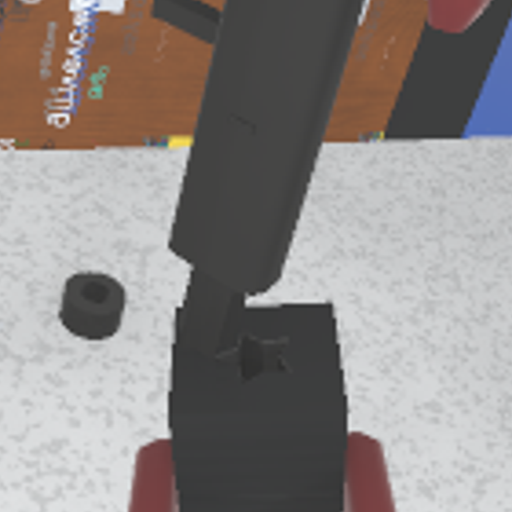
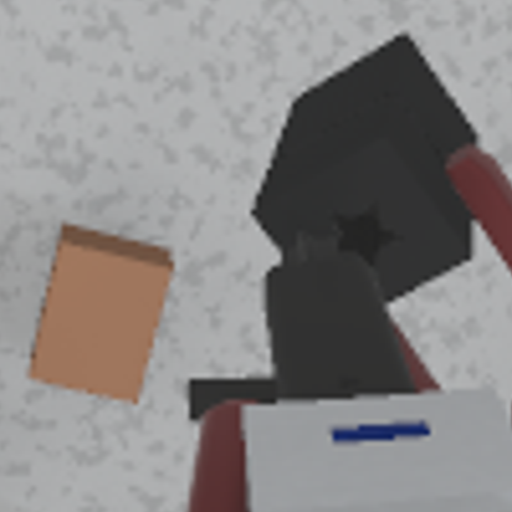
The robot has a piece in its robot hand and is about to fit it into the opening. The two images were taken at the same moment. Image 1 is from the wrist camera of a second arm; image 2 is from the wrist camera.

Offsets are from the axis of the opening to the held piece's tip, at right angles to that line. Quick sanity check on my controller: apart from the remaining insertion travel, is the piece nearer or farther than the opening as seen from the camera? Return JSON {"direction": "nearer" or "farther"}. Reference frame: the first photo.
{"direction": "farther"}
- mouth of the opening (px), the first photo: [256, 355]
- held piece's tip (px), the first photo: [202, 340]
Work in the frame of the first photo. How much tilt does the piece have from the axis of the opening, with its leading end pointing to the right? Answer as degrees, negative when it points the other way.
-15
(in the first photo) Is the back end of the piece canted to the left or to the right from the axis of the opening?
right
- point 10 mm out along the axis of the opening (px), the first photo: [252, 243]
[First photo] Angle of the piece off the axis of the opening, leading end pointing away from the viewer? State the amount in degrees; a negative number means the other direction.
1
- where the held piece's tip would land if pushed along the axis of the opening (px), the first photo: [203, 347]
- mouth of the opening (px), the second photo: [361, 236]
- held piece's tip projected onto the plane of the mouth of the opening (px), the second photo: [311, 249]
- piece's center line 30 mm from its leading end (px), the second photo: [359, 449]
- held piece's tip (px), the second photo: [310, 253]
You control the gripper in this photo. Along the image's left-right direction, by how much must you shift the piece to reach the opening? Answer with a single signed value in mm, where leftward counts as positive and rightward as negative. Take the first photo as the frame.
-3.8 mm
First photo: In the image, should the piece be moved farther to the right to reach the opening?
Yes
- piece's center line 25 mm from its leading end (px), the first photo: [286, 28]
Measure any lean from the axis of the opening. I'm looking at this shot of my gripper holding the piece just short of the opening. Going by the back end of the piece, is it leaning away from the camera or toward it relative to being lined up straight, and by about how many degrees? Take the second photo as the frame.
Toward the camera, 10°
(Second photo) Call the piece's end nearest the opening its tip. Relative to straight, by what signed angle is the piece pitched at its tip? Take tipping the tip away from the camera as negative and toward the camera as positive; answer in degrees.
-10°
